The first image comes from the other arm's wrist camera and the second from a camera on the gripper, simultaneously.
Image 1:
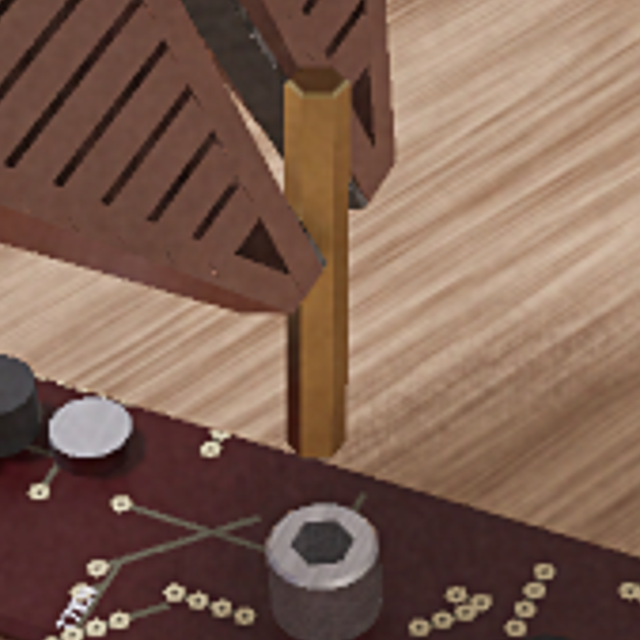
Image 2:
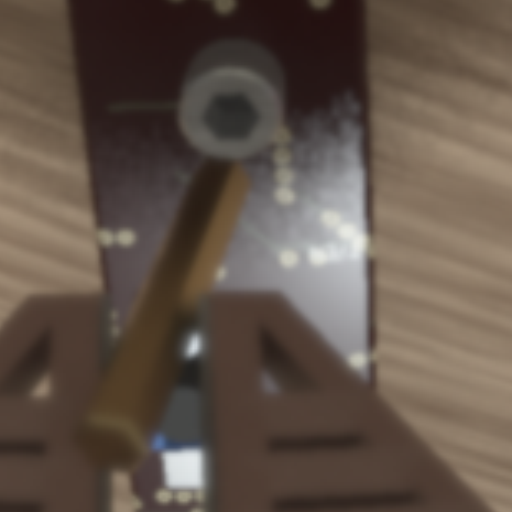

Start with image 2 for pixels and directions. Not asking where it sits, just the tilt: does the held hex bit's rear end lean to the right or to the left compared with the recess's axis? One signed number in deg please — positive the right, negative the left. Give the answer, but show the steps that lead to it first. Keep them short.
Tip at [222, 178]
30 mm back along its center line: [124, 412]
If it were straight, that would be at [189, 413]
The difference has a component of 64.3 px to the left
At about 16.45 px/mm, that's 64.3 / 16.45 = 3.9 mm
Its rear end leans asin(3.9 / 30) = 7° that way, so its tip points to the right
So: -7

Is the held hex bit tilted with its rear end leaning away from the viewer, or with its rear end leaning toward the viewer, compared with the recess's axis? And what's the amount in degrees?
2° away

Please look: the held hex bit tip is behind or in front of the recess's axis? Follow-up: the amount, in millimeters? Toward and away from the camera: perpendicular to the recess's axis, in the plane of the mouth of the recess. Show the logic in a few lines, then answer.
Image 2: tip at [222, 178], recess at [230, 117]
Image 1: tip at [316, 443], recess at [322, 542]
Let g be the gap along the axis, d the offset away from image 2's camera, and s the offset to the right in image 2
s ≈ 0.0 mm
In image 2 it looks 4.9 mm out along the axis: 0.45 g + 0.89 d = 4.9
In image 1 it looks 7.5 mm out along the axis: 0.68 g + 0.45 d - 0.57 s = 7.5
Solving: g = 11.1 mm, d = -0.1 mm
So: 0.1 mm in front

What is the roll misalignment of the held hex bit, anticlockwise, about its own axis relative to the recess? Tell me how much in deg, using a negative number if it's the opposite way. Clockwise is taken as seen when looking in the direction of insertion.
-5
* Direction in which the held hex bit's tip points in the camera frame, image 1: [0.01, 0.89, 0.45]
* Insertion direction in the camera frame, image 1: [0.07, 0.83, 0.55]
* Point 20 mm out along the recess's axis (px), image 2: [214, 236]
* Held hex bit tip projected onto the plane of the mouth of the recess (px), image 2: [230, 116]
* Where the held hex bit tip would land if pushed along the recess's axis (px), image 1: [322, 542]

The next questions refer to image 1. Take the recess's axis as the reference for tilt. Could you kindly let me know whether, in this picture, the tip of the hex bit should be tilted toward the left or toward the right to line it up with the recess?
The tip should be tilted toward the right.

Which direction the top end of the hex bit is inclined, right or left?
It is inclined to the right.
